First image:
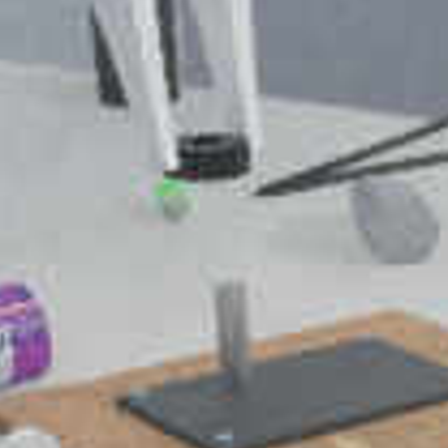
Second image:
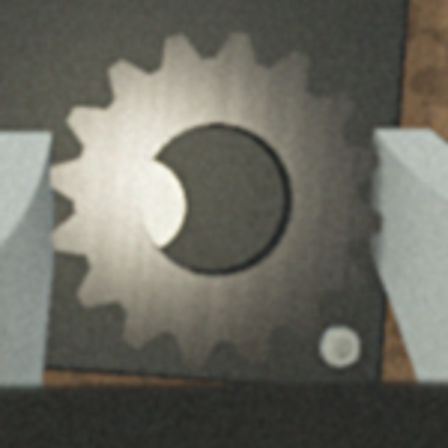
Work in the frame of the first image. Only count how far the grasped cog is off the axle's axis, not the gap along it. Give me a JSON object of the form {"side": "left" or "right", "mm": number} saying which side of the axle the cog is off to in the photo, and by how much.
{"side": "left", "mm": 4.2}

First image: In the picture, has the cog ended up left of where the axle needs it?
Yes

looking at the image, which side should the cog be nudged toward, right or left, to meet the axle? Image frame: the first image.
right

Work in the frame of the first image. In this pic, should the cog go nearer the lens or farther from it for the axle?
Farther

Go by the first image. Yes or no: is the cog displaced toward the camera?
Yes
